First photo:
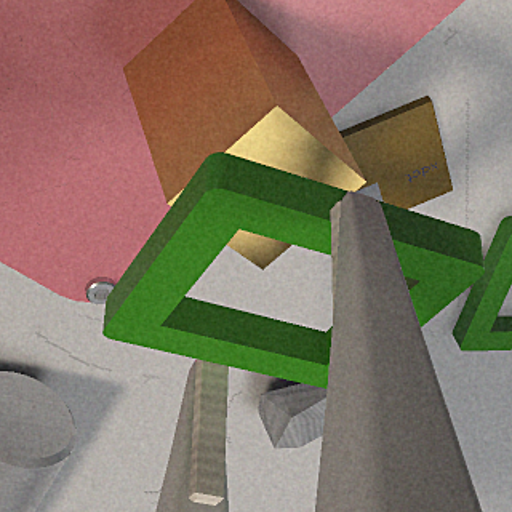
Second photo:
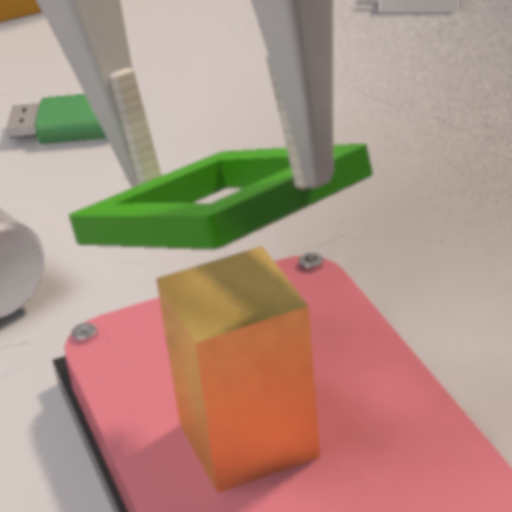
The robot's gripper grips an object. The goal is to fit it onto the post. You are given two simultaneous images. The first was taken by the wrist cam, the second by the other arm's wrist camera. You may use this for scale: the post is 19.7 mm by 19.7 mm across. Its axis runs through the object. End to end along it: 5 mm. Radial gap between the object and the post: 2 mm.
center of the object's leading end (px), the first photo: (287, 268)
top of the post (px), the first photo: (269, 192)
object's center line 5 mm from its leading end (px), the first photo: (286, 302)
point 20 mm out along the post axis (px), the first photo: (312, 290)
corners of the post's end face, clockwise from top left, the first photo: (167, 203), (277, 105), (366, 181), (262, 270)
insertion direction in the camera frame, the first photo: [-0.31, -0.63, 0.71]
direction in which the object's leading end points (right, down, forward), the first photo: [-0.02, -0.82, 0.57]
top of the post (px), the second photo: (230, 291)
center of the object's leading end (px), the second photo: (223, 210)
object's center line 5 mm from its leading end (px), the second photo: (215, 180)
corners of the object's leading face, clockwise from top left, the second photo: (72, 245), (228, 178), (378, 174), (216, 251)
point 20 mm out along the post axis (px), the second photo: (217, 190)
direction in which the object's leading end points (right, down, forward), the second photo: [0.24, 0.93, 0.26]
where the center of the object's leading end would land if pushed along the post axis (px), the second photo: (232, 285)
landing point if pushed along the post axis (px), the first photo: (256, 196)

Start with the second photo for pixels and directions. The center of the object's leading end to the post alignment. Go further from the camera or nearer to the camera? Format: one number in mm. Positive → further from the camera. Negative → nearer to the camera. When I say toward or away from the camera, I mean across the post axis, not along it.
-1.8

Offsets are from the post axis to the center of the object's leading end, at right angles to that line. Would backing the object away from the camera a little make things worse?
Yes

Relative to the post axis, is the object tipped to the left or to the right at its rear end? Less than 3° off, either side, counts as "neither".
left

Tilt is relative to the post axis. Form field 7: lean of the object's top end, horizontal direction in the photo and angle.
Left, 7°

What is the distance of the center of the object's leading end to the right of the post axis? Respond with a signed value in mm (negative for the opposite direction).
0.5

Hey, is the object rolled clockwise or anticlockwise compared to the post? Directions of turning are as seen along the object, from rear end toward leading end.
anticlockwise

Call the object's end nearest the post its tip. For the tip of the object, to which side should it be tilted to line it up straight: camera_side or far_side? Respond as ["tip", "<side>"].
["tip", "far_side"]
